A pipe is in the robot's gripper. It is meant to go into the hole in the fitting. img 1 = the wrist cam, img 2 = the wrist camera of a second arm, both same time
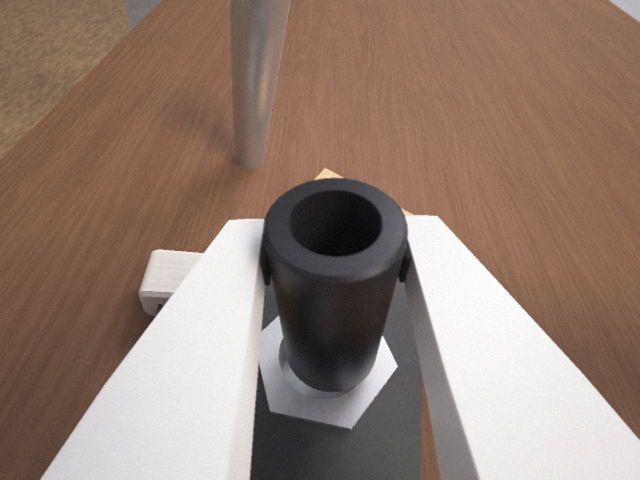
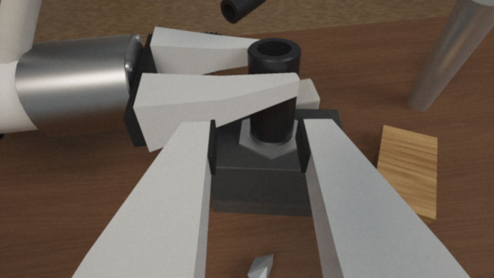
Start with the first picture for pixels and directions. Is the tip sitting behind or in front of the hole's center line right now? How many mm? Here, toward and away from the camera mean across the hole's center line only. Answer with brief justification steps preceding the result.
The first picture: tip at (331, 345), hole at (323, 352)
The second picture: tip at (271, 128), hole at (271, 132)
Let g be the gap along the axis, d the offset away from the first picture's camera, and s the offset to the right in the first picture
s ≈ 2.5 mm
In the first picture it looks 2.2 mm out along the axis: 0.41 g + 0.91 d - 0.02 s = 2.2
In the second picture it looks 2.6 mm out along the axis: 0.76 g + 0.11 d - 0.64 s = 2.6
Solving: g = 5.5 mm, d = 0.0 mm
Answer: 0.0 mm
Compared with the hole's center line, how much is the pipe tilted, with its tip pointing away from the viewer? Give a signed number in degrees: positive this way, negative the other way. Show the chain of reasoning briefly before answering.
Tip at (331, 345)
50 mm back along its center line: (334, 247)
If it were straight, that would be at (334, 247)
The difference has a component of 0.0 px away from the viewer
At about 3.36 px/mm, that's 0.0 / 3.36 = 0.0 mm
Its back end leans asin(0.0 / 50) = 0° that way
Answer: 0
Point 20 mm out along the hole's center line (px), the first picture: (323, 323)
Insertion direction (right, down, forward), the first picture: [0.01, 0.67, 0.75]
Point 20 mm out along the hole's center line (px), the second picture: (271, 109)
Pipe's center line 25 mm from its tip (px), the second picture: (272, 98)
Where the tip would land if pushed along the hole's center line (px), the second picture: (271, 134)
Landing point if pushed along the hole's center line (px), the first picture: (331, 352)
